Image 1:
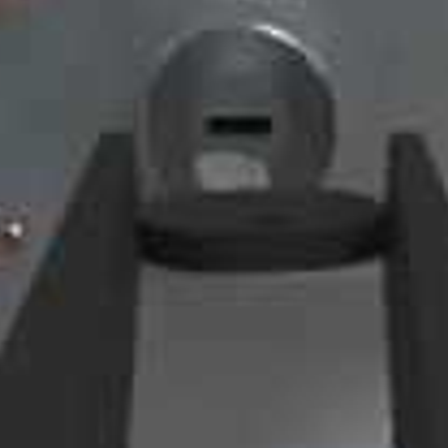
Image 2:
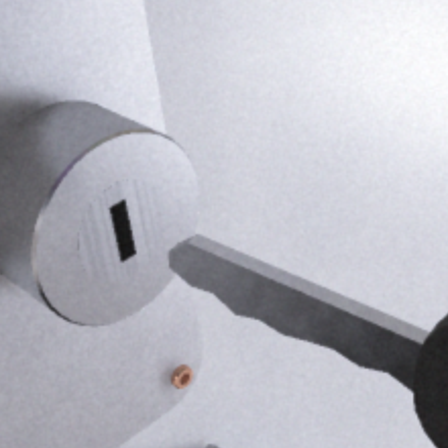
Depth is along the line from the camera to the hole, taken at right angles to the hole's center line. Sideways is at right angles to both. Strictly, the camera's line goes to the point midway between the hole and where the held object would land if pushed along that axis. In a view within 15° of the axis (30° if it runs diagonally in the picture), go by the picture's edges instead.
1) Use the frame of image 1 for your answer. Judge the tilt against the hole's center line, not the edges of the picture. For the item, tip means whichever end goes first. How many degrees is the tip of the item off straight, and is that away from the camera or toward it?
13°, away from the camera

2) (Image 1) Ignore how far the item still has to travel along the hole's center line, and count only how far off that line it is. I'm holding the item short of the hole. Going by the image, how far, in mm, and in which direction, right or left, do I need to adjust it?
2 mm, right

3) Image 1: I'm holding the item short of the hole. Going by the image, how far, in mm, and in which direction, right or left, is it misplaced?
2 mm, left

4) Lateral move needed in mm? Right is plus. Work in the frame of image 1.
2 mm

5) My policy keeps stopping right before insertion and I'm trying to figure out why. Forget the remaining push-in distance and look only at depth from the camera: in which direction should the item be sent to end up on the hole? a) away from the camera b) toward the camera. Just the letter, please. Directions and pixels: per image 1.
b

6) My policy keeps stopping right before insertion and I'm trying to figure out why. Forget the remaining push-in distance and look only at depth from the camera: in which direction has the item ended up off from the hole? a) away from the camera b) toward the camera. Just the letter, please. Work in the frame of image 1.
a

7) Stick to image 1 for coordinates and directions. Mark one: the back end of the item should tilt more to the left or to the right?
left

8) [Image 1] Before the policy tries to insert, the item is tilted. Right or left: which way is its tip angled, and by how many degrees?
Left, 6 degrees
